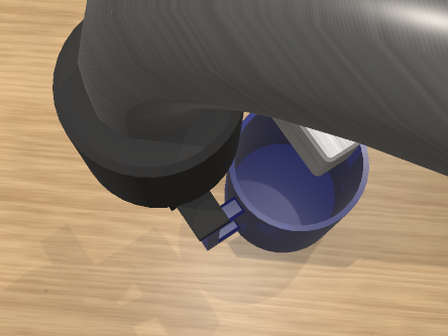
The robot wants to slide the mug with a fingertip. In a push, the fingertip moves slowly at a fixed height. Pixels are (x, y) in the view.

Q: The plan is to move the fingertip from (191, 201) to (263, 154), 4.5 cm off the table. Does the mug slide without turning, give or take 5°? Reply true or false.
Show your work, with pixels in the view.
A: In the view, it goes mostly right.
The center of mass is at (280, 187).
The push's line passes above the center of mass.
Pushing right, above the center of mass, turns it clockwise.
Answer: false
